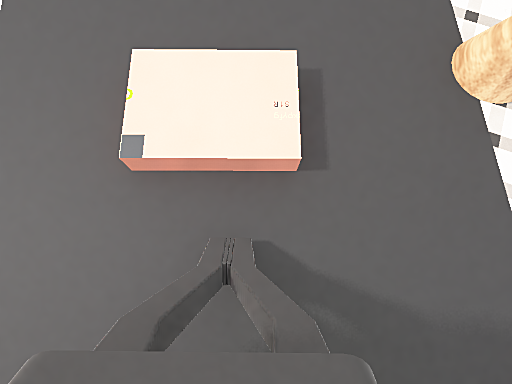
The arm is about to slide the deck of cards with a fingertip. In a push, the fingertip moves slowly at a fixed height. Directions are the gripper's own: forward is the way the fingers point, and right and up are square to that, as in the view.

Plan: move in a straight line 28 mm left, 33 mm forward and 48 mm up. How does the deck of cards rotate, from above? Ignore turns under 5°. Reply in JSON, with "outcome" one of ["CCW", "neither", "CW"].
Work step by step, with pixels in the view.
The push goes from (230, 247) to (180, 133).
In the view, it goes mostly up.
The center of mass is at (214, 110).
The push's line passes left of the center of mass.
Pushing up, left of the center of mass, turns it clockwise.
Answer: {"outcome": "CW"}
